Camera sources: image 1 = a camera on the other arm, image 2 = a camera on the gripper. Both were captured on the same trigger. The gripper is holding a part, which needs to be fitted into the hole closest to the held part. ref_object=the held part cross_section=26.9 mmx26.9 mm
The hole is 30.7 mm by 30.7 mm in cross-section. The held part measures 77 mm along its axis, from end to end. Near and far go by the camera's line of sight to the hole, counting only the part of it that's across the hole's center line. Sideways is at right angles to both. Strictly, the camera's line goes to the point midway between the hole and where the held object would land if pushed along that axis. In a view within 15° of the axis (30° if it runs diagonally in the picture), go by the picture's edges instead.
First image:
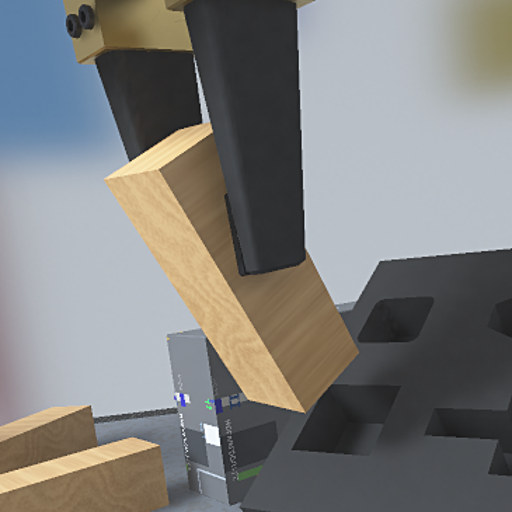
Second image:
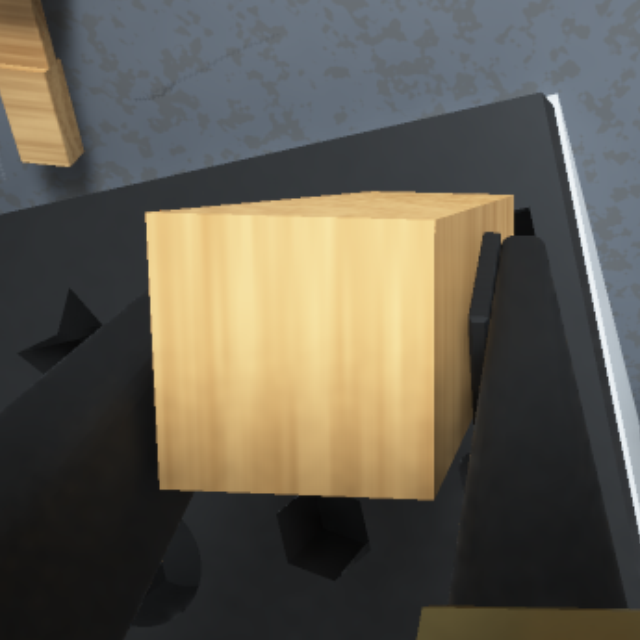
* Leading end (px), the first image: [303, 376]
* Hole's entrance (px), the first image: [346, 417]
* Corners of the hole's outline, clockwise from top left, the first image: [326, 384], [401, 385], [369, 456], [291, 449]
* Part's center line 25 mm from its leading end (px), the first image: [265, 312]
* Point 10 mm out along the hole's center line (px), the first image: [335, 397]
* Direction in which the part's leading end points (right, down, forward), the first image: [0.39, 0.76, 0.52]
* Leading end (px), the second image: [442, 263]
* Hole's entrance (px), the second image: [477, 287]
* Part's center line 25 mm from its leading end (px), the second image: [414, 282]
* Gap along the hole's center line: 27.3 mm
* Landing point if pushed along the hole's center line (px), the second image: [473, 255]
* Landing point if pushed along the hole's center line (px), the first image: [336, 433]
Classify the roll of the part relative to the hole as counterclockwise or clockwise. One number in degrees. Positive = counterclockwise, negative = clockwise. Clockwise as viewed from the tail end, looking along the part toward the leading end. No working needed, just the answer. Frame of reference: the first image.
-13
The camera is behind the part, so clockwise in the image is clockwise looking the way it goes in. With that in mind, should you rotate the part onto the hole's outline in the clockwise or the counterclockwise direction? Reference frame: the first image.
Rotate it in the counterclockwise direction.
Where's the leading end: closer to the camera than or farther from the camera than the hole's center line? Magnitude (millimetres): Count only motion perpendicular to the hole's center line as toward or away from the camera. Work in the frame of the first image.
4.6 mm closer
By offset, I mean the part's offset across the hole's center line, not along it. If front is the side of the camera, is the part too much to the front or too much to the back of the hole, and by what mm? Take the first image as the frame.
Too much to the front, 4.6 mm.
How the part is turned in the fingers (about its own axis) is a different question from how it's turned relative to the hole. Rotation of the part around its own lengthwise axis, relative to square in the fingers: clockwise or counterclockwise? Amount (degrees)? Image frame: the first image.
0°
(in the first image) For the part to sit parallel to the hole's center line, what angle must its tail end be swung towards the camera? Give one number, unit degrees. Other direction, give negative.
5
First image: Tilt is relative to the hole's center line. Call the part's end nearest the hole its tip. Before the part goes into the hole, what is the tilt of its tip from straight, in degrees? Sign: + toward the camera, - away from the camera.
+5°
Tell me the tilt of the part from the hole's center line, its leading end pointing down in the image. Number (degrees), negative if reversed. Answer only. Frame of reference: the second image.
-3
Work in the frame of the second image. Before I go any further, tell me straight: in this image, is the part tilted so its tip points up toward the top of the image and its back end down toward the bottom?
Yes
